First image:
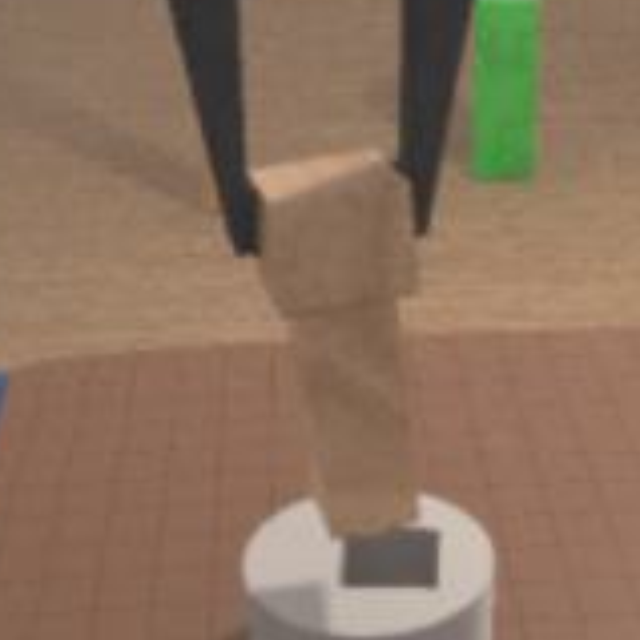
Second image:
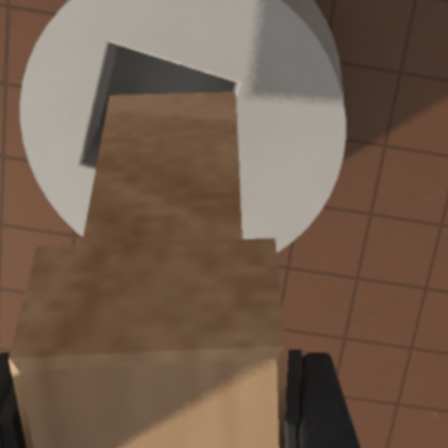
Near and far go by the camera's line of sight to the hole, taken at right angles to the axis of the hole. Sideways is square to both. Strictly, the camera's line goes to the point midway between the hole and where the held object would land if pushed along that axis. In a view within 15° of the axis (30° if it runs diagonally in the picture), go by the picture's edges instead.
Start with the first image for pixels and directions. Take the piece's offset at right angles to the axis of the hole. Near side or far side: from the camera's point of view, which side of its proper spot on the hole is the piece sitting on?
Near side

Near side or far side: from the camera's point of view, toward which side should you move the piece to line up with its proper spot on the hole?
Far side

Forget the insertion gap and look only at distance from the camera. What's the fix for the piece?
Move it away from the camera.

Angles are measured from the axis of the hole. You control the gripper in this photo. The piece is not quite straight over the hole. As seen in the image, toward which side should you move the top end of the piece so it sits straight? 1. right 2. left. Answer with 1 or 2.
1

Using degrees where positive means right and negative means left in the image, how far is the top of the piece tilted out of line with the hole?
-5°

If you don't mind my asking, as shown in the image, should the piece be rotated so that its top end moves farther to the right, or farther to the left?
Its top end should move 5° farther to the right.

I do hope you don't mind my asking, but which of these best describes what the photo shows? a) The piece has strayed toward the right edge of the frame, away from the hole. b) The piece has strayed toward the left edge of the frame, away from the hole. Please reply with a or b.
b

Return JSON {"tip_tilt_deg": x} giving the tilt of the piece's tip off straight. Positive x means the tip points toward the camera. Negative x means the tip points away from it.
{"tip_tilt_deg": 5}

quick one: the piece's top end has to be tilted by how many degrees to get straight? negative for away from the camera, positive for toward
+5°

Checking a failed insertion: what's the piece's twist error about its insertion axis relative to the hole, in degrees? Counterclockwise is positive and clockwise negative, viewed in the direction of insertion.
18°

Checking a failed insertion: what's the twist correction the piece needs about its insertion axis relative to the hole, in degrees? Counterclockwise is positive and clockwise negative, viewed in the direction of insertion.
-18°

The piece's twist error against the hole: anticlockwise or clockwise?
The twist error is anticlockwise.
